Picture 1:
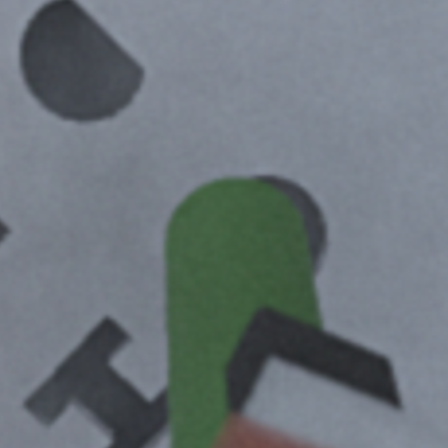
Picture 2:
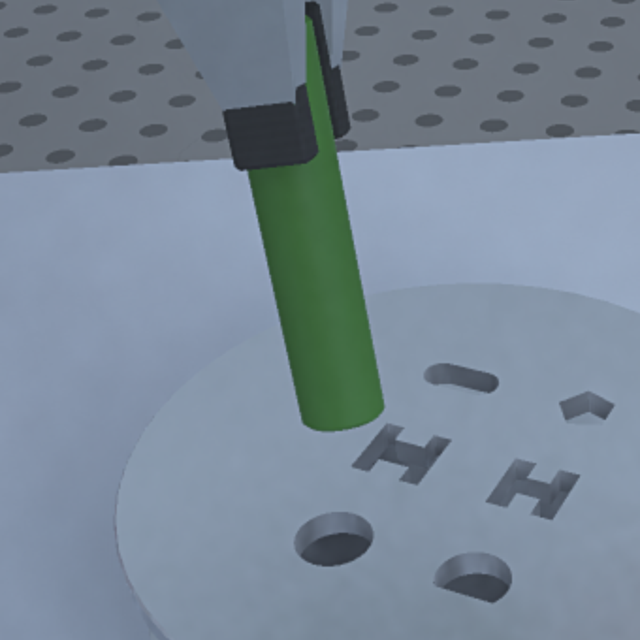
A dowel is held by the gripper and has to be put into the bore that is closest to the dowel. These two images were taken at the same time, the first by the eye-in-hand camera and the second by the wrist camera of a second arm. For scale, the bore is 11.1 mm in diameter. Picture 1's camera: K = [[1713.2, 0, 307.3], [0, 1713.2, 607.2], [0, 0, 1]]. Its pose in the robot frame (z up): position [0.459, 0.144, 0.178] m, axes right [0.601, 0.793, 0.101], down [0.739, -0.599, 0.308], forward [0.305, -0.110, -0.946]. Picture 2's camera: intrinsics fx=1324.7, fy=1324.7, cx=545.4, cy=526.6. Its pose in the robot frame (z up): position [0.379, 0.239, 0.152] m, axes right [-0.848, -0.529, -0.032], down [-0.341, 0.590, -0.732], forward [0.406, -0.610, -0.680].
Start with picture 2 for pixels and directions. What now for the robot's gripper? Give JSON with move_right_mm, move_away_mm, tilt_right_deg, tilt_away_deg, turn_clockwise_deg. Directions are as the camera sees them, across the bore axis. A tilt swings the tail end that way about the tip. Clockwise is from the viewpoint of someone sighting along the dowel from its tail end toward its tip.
{"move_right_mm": -4.2, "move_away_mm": 1.6, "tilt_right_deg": 1, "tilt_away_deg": -18, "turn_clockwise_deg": 0}
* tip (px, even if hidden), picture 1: x=235, y=241
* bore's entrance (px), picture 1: x=265, y=240
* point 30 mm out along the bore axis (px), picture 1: x=298, y=284
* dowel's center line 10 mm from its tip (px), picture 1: x=241, y=301
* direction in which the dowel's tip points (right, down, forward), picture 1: [-0.08, -0.59, 0.80]
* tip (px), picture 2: x=344, y=417
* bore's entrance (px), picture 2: x=333, y=538
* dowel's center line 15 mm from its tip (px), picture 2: x=321, y=304
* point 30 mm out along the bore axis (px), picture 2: x=299, y=362
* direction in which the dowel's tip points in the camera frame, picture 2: [0.13, 0.90, 0.42]
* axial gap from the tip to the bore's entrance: 21.7 mm
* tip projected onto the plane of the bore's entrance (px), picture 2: x=365, y=540
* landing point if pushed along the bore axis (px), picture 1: x=220, y=215
